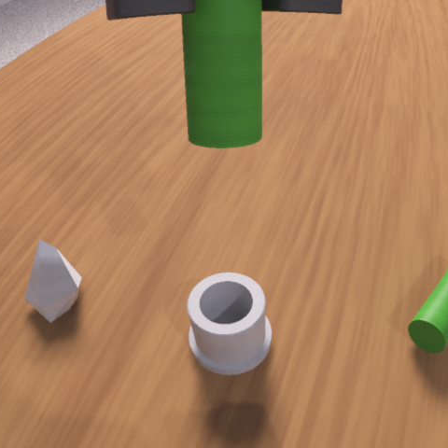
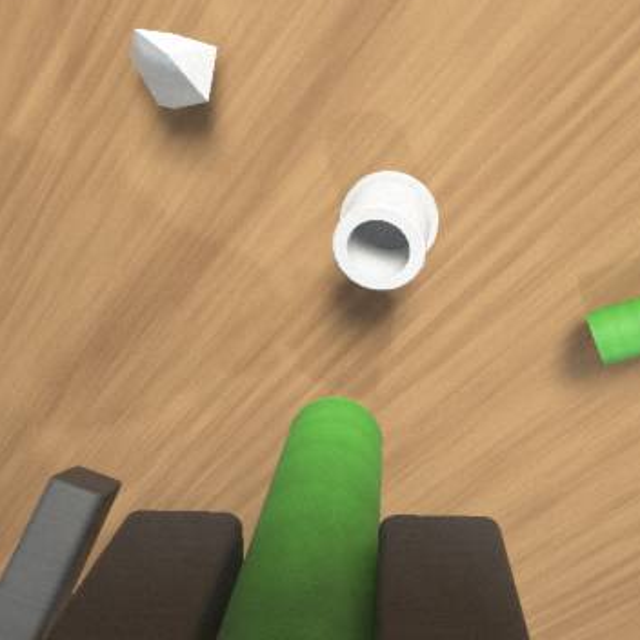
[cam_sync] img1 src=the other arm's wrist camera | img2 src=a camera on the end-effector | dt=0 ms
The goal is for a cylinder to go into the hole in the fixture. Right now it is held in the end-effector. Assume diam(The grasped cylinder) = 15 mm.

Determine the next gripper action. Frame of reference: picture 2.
Swing the cylinder's back end 3 degrees to the left and 15 degrees away from the viewer, pivoting on its tip. Move the cylinder 4.2 mm to the left and 3.3 mm toward the viewer. Then guide it straight in.
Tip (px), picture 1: (225, 137)
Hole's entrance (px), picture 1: (226, 301)
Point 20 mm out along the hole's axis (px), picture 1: (220, 258)
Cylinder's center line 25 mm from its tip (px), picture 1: (221, 13)
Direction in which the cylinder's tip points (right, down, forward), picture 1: [0.03, 0.83, 0.56]
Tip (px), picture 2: (335, 441)
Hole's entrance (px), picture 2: (378, 249)
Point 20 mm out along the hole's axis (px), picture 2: (363, 288)
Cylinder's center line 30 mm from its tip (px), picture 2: (304, 605)
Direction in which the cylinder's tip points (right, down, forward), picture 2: [0.03, -0.13, 0.99]
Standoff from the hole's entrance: 60.0 mm
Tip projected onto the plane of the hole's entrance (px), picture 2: (389, 265)
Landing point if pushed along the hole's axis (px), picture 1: (240, 309)
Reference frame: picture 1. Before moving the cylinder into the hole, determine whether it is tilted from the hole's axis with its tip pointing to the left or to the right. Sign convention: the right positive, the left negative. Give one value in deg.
-4
